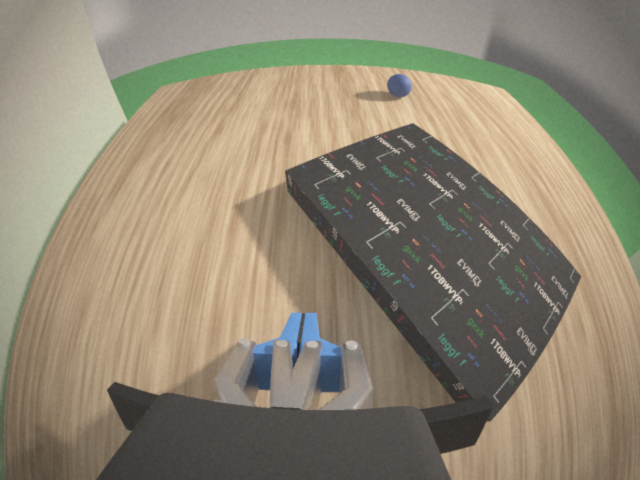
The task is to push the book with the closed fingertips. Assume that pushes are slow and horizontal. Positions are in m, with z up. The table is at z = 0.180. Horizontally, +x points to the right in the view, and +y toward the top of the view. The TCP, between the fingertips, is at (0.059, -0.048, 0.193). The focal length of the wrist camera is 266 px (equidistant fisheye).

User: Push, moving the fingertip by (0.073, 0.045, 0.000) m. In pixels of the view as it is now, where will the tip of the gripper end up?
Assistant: (423, 253)

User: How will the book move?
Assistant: It slides along with almost no turn.

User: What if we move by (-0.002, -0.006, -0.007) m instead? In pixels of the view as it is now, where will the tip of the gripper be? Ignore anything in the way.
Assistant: (301, 342)

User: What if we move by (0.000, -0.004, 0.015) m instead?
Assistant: (301, 329)

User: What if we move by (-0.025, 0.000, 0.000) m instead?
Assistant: (257, 327)
